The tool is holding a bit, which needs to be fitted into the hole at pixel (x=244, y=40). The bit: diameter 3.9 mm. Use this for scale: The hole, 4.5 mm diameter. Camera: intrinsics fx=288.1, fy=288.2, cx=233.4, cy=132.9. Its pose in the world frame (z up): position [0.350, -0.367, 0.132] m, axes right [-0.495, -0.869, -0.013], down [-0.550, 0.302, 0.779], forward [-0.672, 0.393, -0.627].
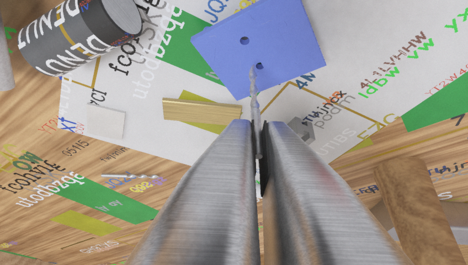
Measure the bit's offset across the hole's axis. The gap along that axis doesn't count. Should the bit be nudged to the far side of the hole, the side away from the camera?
No
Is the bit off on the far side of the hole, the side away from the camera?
Yes
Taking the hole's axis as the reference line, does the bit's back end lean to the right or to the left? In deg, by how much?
1° right
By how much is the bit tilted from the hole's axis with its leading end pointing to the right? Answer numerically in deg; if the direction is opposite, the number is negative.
-1
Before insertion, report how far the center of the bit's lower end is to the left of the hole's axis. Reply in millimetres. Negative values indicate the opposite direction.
-3.3
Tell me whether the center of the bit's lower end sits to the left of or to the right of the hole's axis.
right
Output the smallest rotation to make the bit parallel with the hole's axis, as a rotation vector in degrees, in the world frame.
[-1, -1, 0]
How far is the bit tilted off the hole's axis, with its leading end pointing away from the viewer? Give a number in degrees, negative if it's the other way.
+1
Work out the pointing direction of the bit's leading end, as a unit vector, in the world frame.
[-0.01, 0.02, -1.00]
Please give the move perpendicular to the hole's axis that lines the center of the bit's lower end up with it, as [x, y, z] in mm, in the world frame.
[8.7, -0.5, 0.0]
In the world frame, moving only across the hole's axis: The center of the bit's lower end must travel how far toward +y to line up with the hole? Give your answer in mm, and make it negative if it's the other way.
-0.5
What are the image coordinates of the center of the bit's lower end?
(252, 67)
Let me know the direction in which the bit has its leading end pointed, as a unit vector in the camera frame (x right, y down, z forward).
[0.00, -0.77, 0.64]
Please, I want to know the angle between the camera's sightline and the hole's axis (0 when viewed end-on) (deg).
33
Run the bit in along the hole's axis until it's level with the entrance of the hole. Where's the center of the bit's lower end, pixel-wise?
(252, 54)
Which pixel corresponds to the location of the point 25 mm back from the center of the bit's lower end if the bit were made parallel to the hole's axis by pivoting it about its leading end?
(254, 105)
